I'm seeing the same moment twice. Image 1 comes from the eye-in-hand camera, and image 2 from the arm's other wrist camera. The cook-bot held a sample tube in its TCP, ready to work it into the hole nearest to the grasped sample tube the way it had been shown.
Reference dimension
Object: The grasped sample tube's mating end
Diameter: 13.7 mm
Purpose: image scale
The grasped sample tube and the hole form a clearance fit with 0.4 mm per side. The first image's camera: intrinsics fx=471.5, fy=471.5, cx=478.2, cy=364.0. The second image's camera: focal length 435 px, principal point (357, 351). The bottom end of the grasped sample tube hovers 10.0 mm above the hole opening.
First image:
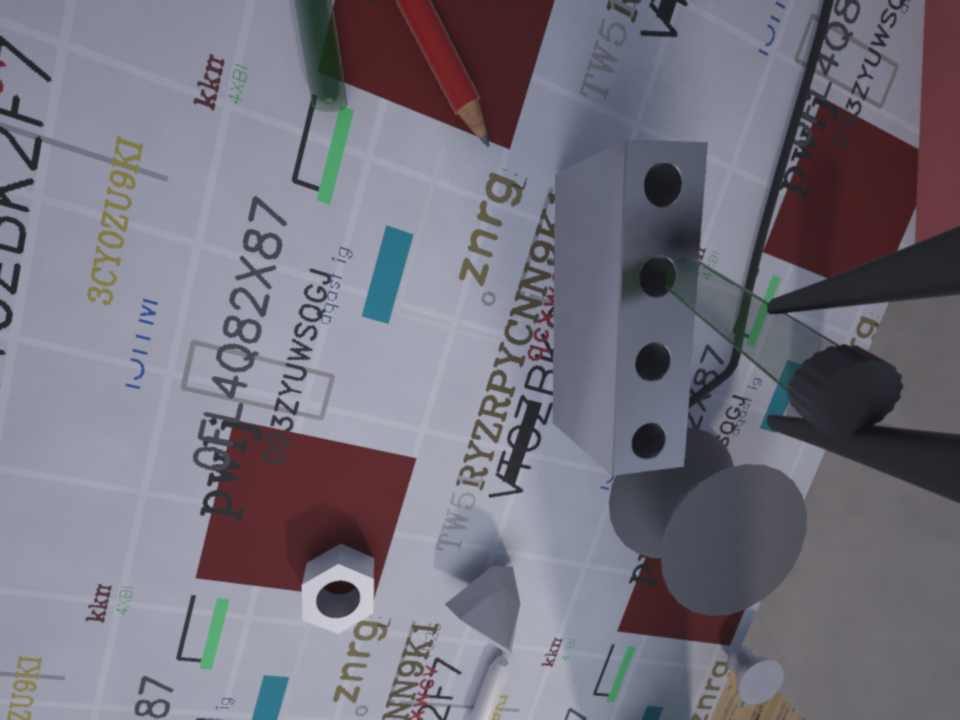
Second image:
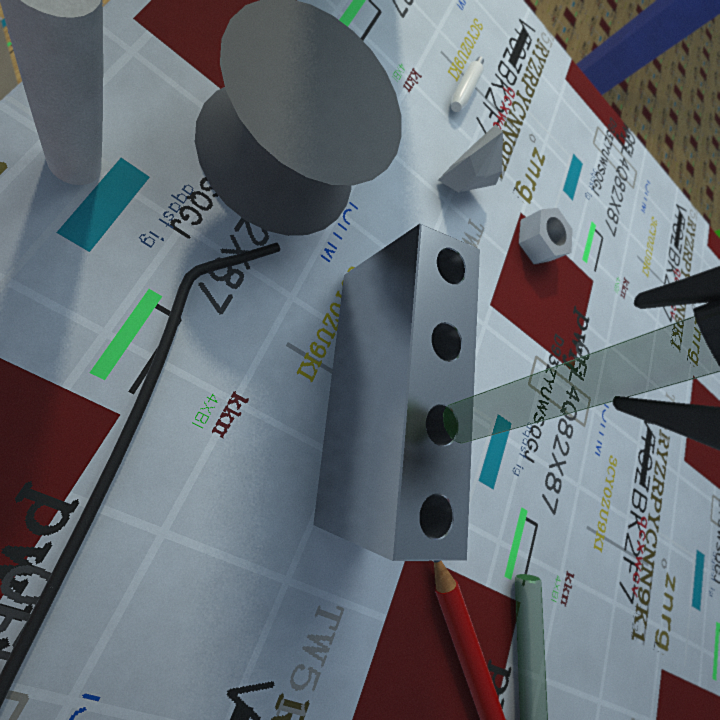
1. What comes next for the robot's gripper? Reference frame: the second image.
Swing the sample tube's rear end 13.3° down in the image and 13.3° toward the camera, pivoting on its tip. Shift the sample tube 3 mm away from the camera. Then guide it straight in.
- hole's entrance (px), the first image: (658, 276)
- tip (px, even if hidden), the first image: (683, 276)
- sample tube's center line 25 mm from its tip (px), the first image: (718, 301)
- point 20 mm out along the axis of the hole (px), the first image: (694, 278)
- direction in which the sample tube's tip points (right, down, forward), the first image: [-0.02, -0.46, 0.89]
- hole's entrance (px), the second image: (442, 425)
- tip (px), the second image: (454, 424)
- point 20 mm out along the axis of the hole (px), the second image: (482, 423)
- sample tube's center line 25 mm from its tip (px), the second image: (520, 403)
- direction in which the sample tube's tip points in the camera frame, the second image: [-0.65, 0.37, 0.67]
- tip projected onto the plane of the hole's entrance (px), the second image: (435, 424)
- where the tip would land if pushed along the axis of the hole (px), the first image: (666, 275)

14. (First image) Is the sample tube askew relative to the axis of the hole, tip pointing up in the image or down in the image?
up

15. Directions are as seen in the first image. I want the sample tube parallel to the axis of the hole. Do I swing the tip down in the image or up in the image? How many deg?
15.8° down
